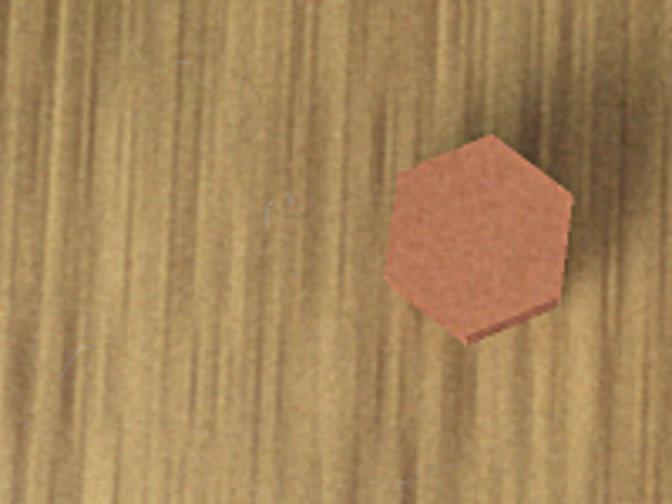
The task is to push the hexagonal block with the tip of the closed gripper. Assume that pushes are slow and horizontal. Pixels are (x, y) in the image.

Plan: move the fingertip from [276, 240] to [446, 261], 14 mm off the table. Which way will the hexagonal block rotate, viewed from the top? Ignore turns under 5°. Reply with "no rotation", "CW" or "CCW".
CCW
